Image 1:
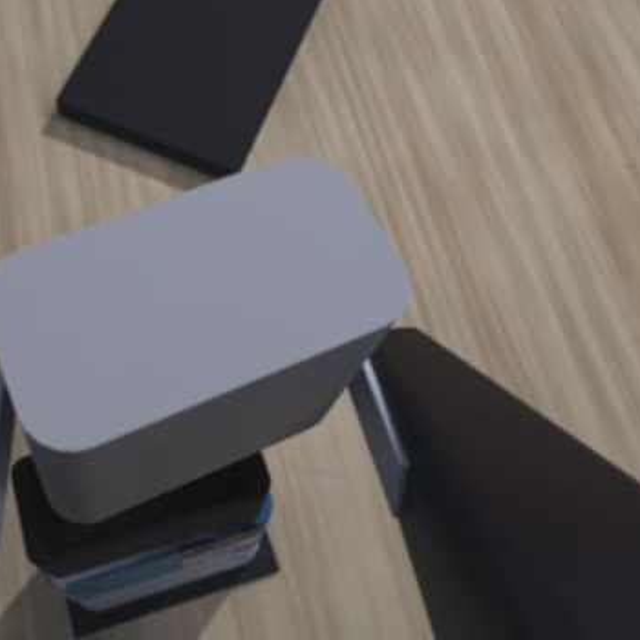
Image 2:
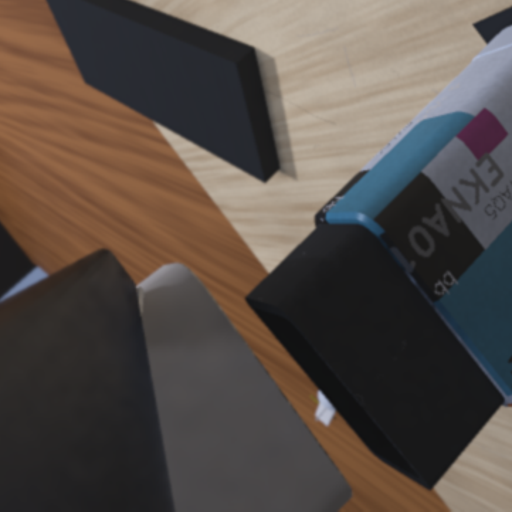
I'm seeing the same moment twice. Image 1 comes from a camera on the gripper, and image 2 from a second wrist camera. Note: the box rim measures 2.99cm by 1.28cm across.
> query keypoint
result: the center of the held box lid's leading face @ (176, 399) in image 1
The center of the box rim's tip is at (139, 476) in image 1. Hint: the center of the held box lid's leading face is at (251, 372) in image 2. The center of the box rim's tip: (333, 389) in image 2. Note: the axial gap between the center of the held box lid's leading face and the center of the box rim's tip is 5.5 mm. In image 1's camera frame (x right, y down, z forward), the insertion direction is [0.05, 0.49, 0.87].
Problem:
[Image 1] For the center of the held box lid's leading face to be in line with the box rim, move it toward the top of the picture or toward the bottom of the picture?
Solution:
Down

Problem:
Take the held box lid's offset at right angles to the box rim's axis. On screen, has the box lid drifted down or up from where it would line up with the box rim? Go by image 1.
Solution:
Up

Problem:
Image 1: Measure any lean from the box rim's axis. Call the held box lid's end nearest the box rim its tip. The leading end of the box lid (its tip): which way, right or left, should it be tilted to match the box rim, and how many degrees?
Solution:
Right, 5.1°

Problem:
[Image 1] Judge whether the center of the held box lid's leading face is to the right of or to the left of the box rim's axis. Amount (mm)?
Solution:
4.6 mm right

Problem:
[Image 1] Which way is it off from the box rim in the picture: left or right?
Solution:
Right

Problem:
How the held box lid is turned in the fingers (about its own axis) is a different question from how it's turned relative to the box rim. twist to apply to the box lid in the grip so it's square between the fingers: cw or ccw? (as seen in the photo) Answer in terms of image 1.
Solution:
cw

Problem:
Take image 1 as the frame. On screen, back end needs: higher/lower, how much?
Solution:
Lower, 1.6°

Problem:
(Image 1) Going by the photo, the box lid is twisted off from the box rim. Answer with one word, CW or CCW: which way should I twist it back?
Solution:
CW

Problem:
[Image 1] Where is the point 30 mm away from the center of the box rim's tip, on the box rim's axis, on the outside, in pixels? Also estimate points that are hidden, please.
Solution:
(116, 408)

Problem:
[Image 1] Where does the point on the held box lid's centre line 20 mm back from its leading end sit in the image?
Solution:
(188, 336)

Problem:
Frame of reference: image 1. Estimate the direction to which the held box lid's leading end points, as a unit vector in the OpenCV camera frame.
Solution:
[-0.04, 0.51, 0.86]

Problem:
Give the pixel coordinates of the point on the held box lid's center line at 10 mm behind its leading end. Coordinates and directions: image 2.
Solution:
(192, 422)

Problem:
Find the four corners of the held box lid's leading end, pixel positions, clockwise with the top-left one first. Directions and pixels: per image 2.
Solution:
(159, 265), (187, 259), (366, 506), (304, 464)

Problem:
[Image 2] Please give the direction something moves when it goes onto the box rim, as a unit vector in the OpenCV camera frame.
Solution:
[0.73, -0.64, 0.24]

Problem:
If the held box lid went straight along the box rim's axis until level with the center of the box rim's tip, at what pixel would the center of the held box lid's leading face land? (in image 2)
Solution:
(280, 342)

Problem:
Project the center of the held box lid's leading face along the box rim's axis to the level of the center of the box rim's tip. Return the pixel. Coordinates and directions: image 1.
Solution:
(177, 412)
